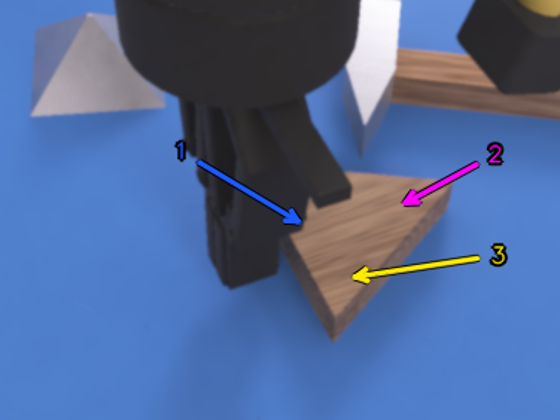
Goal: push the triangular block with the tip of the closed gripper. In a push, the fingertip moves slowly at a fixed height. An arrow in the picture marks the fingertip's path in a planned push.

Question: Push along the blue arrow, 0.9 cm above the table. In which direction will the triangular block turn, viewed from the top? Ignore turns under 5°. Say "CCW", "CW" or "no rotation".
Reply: CW
